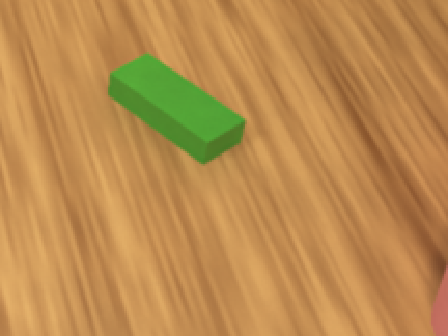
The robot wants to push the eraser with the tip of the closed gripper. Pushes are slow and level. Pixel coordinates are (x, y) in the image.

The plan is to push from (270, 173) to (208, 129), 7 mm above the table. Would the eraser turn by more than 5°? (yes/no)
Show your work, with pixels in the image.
In the image, it goes mostly left.
The center of mass is at (174, 107).
The push's line passes through the center of mass.
Pushing left, through the center of mass, slides it with almost no turn.
Answer: no
